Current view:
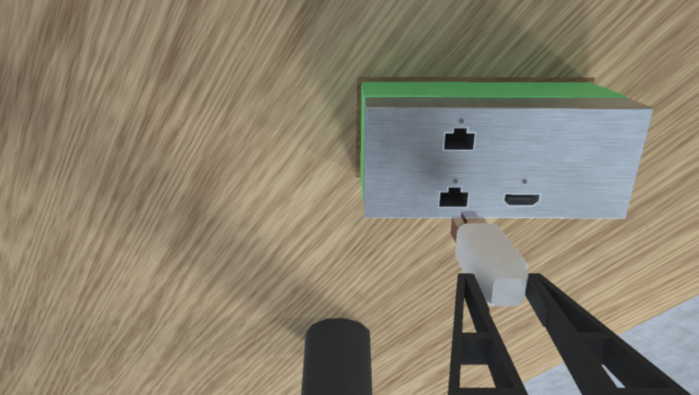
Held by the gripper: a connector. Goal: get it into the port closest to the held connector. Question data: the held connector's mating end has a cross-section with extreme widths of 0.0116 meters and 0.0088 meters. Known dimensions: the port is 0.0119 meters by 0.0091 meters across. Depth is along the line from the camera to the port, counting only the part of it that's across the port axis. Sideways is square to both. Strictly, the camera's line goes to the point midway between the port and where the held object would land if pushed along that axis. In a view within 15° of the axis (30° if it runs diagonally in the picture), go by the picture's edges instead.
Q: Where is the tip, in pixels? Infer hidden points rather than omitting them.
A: (466, 224)

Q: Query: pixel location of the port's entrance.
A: (453, 199)

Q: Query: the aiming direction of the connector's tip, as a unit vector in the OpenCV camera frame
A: [-0.01, -0.34, 0.94]

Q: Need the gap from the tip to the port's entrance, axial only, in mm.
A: 26 mm

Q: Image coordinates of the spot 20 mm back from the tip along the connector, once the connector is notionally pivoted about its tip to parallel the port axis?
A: (480, 251)

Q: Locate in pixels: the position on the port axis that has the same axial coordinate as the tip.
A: (467, 227)

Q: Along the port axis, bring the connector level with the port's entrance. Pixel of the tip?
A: (452, 197)

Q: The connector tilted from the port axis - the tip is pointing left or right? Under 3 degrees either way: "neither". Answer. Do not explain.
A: neither

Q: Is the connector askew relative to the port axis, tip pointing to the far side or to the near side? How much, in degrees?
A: far side, 3 degrees

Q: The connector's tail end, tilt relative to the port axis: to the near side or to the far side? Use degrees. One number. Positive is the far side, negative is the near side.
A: -3

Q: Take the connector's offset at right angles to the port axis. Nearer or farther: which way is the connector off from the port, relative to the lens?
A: Nearer

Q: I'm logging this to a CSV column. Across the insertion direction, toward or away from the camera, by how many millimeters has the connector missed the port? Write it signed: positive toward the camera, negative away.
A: 1
